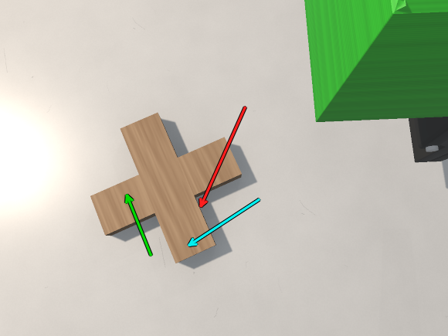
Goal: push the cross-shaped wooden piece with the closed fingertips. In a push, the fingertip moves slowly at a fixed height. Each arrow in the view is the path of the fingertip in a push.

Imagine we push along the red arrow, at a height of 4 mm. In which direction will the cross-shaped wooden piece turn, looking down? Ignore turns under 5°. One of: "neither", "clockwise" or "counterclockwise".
clockwise

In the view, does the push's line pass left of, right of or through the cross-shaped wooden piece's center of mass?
Right of it

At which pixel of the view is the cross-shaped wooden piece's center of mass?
[167, 186]

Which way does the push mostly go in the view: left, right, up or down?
down

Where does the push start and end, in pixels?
From [245, 107] to [200, 205]
